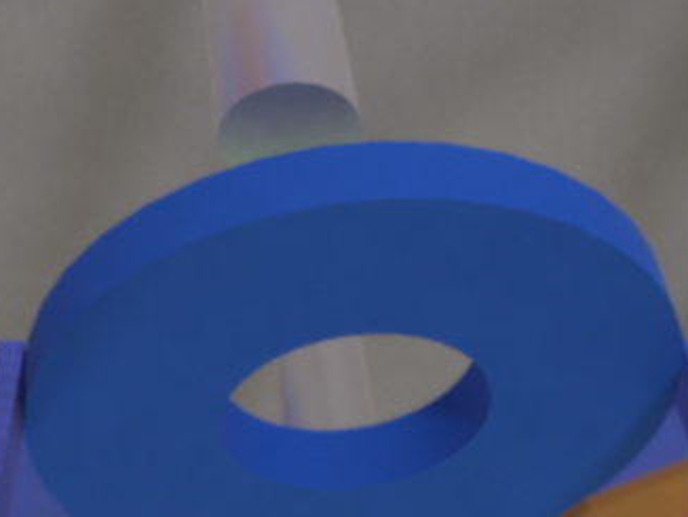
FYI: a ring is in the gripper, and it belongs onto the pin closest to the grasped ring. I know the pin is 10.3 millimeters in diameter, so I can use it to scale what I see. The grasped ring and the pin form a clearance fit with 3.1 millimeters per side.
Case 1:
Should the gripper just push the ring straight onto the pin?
Yes. It's lined up and straight, so push it straight on.
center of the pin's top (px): (289, 134)
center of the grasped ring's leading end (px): (346, 356)
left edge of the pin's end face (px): (217, 145)
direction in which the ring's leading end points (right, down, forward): [-0.09, -0.67, 0.74]
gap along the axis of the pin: 17.8 mm
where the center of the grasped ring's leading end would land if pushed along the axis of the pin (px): (312, 149)
